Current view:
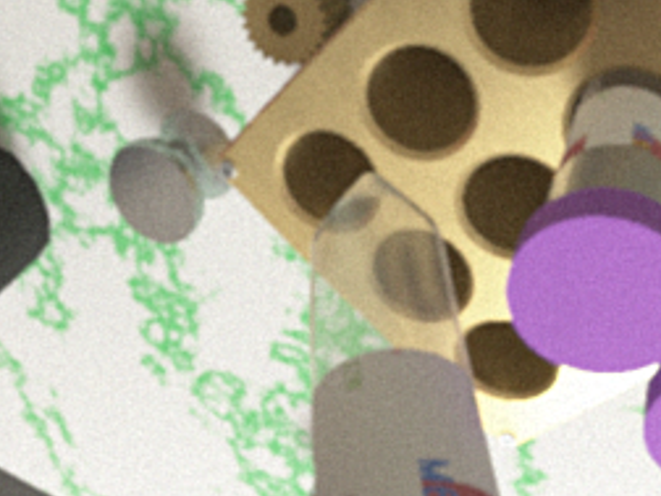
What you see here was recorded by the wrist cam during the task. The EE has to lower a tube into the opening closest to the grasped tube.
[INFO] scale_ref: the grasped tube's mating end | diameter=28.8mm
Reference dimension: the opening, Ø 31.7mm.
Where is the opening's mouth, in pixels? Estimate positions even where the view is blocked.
(417, 102)
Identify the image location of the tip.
(372, 185)
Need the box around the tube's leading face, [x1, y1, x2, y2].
[357, 173, 386, 198]
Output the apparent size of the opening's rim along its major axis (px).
115 px
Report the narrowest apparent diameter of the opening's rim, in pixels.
103 px
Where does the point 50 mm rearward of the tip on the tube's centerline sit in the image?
(385, 330)
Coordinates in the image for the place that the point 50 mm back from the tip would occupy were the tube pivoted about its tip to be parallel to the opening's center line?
(284, 308)
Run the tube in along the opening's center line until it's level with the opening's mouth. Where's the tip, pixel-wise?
(413, 131)
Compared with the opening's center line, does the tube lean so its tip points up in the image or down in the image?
Up
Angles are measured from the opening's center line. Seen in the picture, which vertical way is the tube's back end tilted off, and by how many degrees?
Down, 7°
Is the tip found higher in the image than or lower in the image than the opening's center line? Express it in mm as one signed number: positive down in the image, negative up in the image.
8.5
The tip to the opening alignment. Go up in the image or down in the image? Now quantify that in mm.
Up, 8.5 mm
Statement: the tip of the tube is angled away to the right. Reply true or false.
false
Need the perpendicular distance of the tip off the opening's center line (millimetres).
8.8 mm
